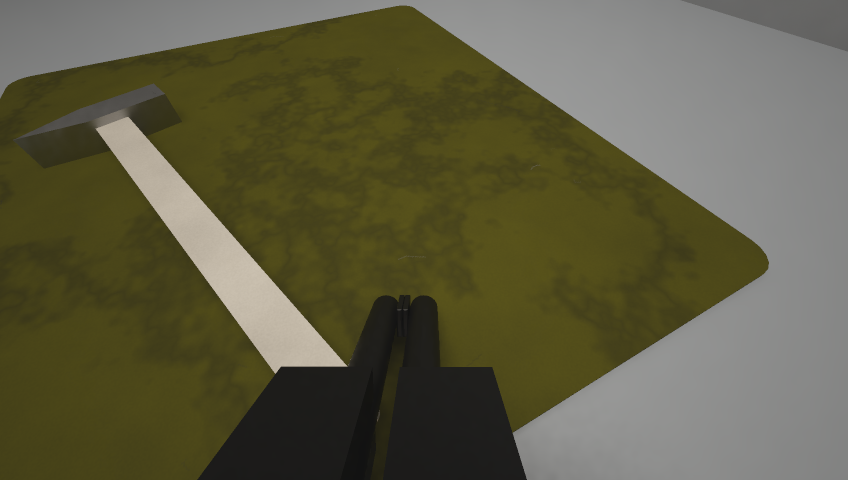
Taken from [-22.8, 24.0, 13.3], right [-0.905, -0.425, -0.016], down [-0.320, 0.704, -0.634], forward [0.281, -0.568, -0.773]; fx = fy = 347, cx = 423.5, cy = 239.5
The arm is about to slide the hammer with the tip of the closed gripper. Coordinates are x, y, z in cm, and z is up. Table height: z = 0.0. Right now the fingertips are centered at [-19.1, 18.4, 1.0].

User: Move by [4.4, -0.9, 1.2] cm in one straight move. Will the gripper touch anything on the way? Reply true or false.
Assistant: false

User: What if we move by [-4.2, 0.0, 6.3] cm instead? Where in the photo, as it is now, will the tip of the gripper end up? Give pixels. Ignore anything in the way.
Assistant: [558, 242]
